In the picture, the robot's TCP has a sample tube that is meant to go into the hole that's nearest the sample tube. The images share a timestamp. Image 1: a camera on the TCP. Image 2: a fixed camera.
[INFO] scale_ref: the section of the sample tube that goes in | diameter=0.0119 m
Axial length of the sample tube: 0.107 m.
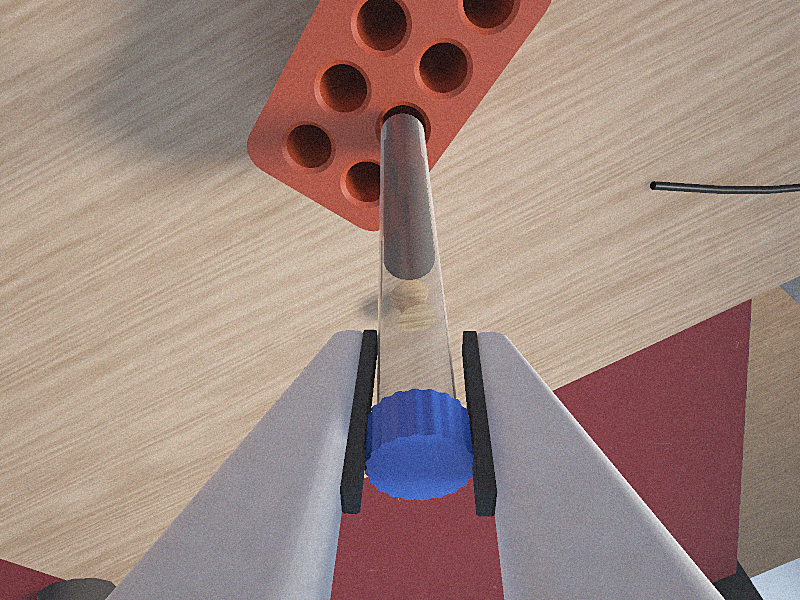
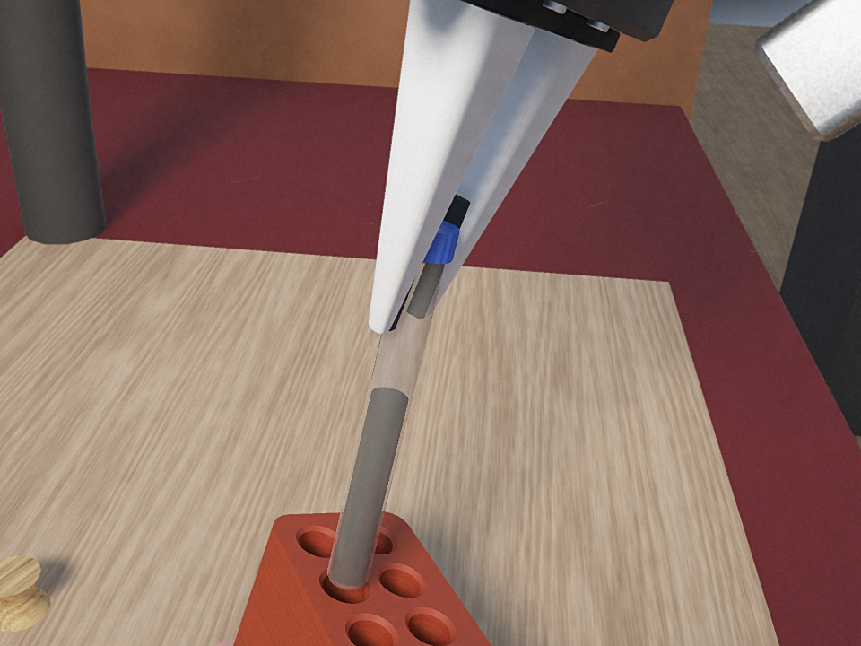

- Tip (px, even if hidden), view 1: (402, 133)
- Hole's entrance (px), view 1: (403, 129)
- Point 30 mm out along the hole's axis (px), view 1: (400, 170)
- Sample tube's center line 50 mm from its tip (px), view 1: (407, 234)
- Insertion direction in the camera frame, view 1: [0.02, -0.55, 0.84]
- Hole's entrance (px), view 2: (345, 584)
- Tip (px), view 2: (347, 577)
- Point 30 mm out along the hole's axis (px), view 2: (376, 499)
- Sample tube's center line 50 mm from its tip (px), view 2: (382, 426)
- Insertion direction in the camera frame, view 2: [-0.33, 0.88, 0.35]
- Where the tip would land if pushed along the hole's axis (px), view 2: (344, 584)
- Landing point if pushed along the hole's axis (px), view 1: (402, 130)
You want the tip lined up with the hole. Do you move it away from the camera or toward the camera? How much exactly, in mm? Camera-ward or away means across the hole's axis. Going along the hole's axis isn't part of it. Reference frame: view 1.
Toward, 0.2 mm
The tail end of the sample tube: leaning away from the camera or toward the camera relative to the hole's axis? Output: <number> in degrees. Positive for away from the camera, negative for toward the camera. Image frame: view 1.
+5
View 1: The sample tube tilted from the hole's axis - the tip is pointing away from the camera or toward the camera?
Toward
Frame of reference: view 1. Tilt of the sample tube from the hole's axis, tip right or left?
Left
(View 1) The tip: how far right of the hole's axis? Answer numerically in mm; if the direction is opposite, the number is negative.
-0.1
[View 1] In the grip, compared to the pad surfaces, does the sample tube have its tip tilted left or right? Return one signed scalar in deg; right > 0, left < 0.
-3
